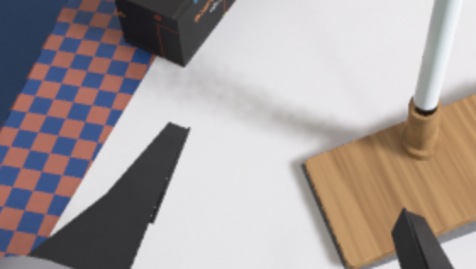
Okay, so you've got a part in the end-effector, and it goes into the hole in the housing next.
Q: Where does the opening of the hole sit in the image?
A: [425, 105]
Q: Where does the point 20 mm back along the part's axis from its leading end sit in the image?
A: [434, 62]
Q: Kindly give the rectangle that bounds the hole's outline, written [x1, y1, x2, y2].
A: [412, 95, 437, 116]
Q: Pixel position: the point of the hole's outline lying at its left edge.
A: [412, 104]
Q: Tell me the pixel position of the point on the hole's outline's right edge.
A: [437, 107]
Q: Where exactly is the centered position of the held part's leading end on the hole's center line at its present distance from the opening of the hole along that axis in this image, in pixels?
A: [425, 100]
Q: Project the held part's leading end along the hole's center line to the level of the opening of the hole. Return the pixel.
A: [424, 105]
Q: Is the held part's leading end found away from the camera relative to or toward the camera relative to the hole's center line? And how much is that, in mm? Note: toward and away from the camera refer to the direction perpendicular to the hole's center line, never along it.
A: 0 mm
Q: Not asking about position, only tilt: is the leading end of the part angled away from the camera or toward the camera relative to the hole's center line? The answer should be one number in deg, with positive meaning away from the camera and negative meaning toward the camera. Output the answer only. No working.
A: -11
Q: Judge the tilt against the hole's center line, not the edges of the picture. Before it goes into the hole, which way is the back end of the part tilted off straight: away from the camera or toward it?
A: The back end is tilted 11° away from the camera.
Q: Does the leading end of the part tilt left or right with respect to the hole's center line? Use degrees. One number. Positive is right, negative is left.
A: -5
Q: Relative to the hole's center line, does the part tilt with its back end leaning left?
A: no
